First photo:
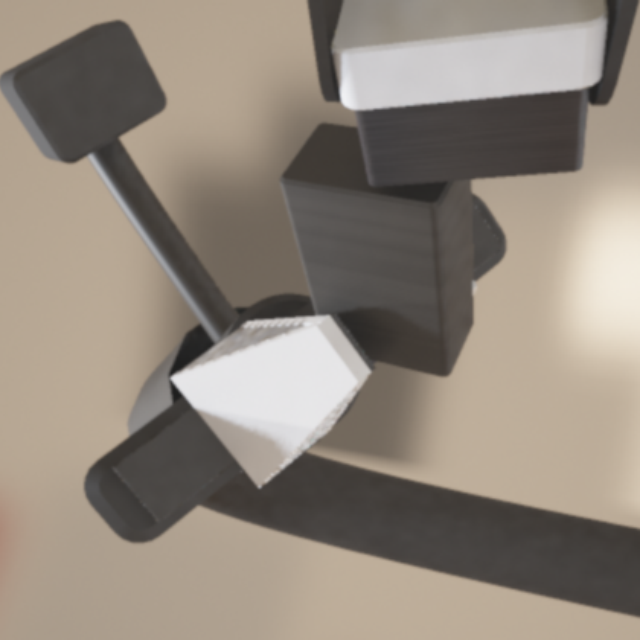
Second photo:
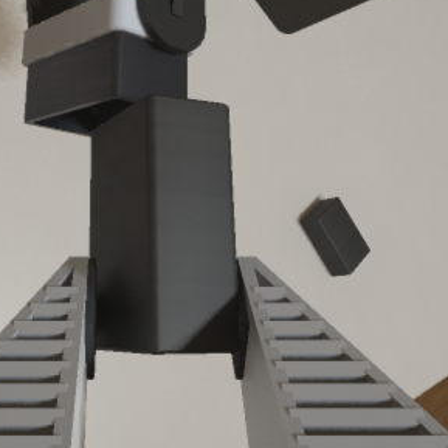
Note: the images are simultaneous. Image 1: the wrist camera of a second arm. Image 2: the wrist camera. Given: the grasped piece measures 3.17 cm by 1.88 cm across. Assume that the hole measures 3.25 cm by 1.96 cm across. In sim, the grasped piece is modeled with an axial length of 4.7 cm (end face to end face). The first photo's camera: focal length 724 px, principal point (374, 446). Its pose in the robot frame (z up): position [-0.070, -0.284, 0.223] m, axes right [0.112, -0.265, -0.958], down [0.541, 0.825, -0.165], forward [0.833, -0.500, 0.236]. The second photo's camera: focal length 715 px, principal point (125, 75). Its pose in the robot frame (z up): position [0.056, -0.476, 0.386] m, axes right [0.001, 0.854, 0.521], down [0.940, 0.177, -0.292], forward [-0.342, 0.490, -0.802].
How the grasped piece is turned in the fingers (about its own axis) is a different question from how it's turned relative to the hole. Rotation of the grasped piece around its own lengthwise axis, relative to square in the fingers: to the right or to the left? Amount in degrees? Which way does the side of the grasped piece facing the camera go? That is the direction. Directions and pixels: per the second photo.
Right, 24.0 degrees
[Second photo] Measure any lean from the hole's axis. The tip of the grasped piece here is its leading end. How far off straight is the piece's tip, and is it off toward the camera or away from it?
1.7°, away from the camera
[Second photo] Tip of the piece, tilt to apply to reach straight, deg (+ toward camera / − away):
1.7°
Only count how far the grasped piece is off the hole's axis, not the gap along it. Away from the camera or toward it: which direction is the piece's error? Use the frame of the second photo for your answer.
Toward the camera.
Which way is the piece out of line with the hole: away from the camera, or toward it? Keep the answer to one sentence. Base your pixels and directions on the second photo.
It is out of line toward the camera.
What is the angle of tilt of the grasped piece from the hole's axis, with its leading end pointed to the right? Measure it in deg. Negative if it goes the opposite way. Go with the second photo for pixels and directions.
-1.5
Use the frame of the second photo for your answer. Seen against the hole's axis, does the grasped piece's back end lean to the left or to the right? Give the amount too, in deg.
Right, 1.5 degrees
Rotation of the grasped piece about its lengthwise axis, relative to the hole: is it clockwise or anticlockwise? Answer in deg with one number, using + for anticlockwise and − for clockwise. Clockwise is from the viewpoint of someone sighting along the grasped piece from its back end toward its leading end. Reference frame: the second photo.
17.1
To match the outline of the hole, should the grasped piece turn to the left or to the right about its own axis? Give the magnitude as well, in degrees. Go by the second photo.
Right, 17.1 degrees
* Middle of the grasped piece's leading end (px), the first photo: (374, 160)
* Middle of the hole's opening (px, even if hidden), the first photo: (474, 138)
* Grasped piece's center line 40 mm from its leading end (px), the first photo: (395, 313)
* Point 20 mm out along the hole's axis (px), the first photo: (479, 229)
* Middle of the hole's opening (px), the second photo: (103, 119)
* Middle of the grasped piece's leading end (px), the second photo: (155, 117)
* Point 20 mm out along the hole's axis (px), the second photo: (100, 204)
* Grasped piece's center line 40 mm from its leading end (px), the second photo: (158, 312)
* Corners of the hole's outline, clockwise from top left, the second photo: (29, 123), (115, 98), (181, 114), (92, 136)
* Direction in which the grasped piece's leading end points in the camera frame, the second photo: [0.00, -0.94, 0.33]
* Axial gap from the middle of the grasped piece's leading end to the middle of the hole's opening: 2.8 mm
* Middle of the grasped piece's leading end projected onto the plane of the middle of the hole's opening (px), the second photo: (156, 105)
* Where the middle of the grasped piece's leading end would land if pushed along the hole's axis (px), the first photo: (371, 146)
